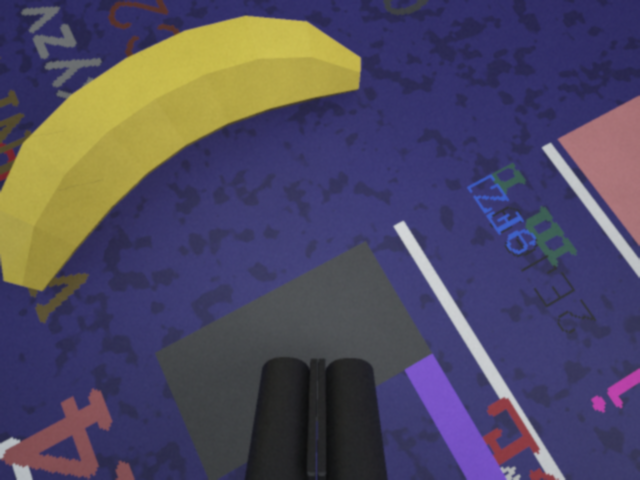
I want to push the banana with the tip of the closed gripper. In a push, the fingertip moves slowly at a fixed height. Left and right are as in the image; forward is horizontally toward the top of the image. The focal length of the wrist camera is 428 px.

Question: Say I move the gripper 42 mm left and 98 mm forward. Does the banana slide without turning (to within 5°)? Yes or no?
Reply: No

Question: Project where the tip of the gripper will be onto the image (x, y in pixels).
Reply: (192, 63)

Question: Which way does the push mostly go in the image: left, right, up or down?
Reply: up

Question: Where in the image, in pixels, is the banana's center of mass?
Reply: (168, 120)

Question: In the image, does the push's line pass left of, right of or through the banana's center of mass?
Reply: Right of it

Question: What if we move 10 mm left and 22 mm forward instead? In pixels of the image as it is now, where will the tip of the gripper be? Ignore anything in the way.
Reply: (282, 290)
